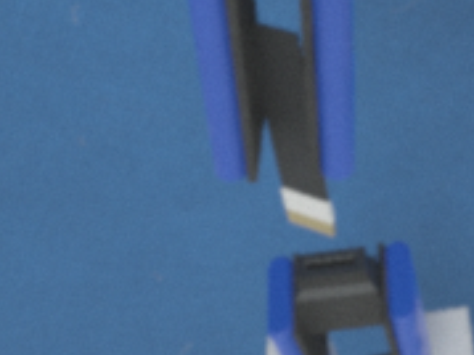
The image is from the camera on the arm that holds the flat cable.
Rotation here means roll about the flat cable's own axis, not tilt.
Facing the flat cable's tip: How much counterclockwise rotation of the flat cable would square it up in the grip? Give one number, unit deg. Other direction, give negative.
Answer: -27
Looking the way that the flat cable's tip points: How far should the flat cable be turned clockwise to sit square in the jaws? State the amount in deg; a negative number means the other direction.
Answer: -27
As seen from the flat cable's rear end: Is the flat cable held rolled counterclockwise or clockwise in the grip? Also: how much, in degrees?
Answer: 27 deg clockwise
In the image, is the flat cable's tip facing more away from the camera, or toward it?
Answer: away
